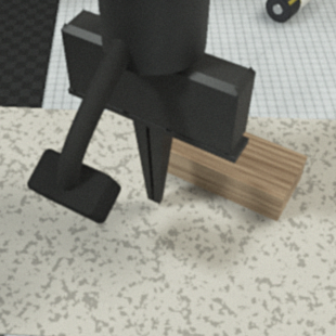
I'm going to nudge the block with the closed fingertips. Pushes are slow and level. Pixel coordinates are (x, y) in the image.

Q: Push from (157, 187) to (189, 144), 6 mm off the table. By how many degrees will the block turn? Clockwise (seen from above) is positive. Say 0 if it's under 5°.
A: 29
